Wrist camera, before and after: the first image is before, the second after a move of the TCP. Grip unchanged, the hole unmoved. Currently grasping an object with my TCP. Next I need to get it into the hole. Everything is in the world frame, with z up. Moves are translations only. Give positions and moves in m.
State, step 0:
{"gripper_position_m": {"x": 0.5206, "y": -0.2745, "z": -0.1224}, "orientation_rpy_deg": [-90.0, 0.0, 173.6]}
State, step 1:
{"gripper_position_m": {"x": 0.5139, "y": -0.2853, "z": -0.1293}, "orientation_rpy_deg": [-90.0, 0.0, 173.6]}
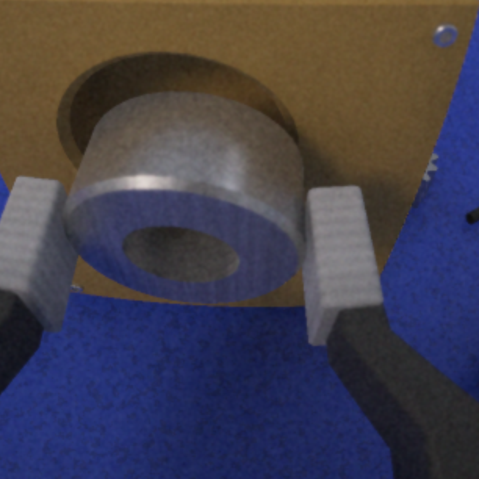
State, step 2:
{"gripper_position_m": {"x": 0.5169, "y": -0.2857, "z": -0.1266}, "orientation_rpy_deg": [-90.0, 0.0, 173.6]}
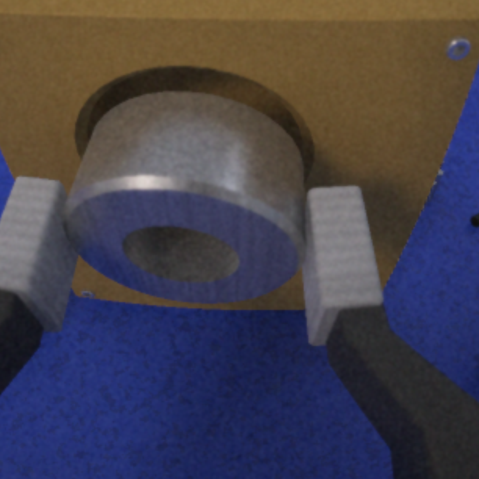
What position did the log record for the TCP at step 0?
{"x": 0.5206, "y": -0.2745, "z": -0.1224}
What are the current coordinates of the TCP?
{"x": 0.5169, "y": -0.2857, "z": -0.1266}
